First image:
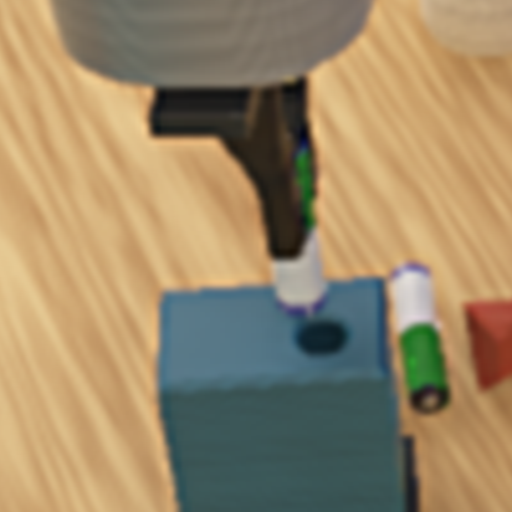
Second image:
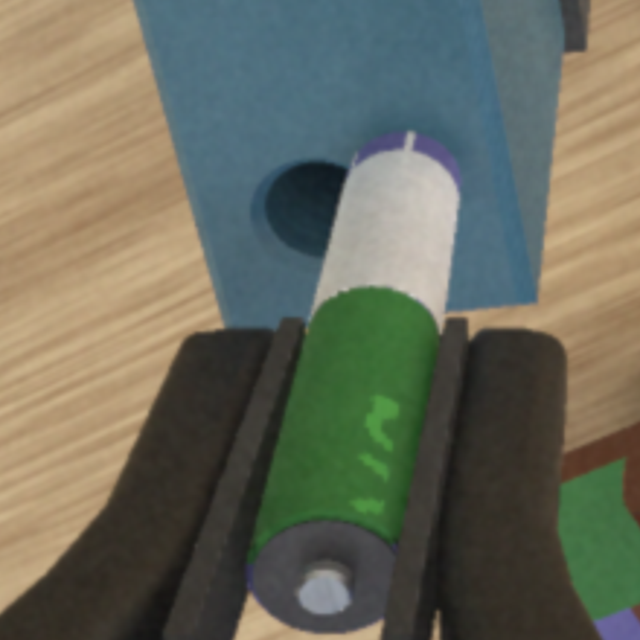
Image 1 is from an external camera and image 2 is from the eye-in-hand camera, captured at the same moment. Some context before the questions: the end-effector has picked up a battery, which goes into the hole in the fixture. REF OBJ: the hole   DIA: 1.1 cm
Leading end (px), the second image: (404, 178)
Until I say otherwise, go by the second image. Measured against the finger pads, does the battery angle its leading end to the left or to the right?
Left
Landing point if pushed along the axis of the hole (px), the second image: (407, 169)
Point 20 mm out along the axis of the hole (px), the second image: (267, 366)
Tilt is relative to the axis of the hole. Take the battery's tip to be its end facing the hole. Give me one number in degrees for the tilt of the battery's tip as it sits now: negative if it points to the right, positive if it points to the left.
+2°
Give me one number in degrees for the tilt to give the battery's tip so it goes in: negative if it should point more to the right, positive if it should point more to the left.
-2°
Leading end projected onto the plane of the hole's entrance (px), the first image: (302, 305)
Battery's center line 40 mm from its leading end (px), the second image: (337, 527)
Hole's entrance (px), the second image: (319, 217)
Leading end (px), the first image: (301, 301)
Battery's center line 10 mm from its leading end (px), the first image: (297, 266)
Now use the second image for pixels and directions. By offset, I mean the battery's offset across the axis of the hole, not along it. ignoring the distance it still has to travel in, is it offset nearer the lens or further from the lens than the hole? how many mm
nearer the lens, 7.9 mm
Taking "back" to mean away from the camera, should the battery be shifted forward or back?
back
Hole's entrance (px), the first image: (321, 334)
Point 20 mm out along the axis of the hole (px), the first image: (313, 267)
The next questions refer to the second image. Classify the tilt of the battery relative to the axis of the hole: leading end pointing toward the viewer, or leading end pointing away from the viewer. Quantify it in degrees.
Away, 1°
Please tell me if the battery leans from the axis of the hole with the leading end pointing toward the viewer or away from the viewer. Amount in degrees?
Away, 1°
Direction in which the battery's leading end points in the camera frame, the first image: [0.02, 0.75, 0.66]
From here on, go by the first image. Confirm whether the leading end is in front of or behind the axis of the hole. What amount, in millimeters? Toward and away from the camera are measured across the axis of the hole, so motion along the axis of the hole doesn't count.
Behind, 9.7 mm
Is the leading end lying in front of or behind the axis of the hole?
Behind
